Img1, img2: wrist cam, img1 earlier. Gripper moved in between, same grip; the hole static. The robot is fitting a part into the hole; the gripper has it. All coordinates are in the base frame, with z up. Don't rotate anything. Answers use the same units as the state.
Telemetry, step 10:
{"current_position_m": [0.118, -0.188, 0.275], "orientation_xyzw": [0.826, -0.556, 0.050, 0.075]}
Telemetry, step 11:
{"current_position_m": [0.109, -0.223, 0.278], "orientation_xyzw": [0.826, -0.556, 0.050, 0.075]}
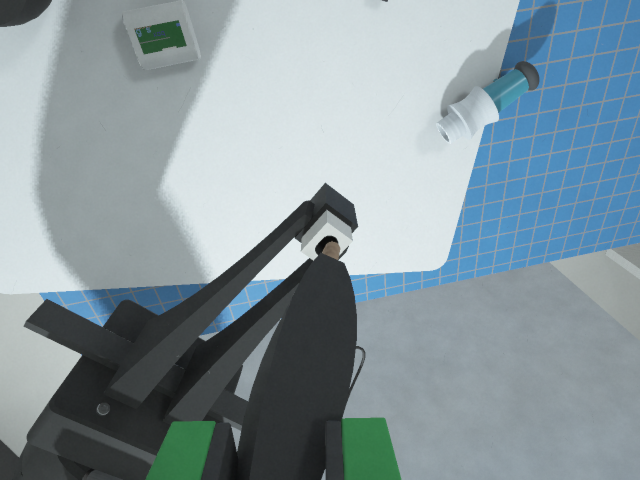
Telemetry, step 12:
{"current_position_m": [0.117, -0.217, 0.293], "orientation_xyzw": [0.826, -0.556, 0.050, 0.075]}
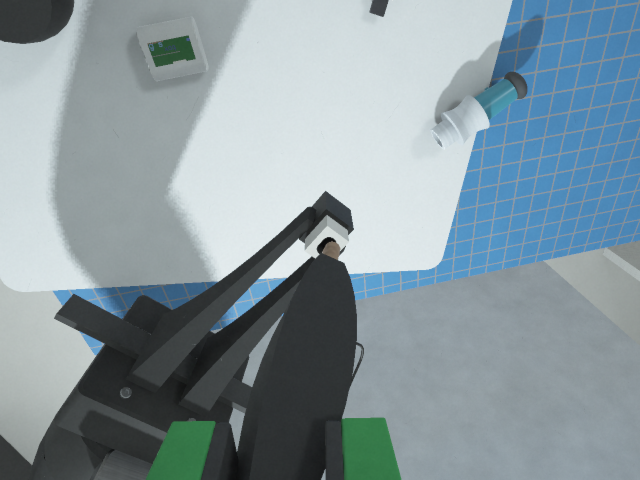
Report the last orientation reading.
[0.826, -0.556, 0.050, 0.075]
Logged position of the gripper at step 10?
[0.118, -0.188, 0.275]
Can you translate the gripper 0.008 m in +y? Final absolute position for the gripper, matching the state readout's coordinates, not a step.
[0.117, -0.209, 0.293]
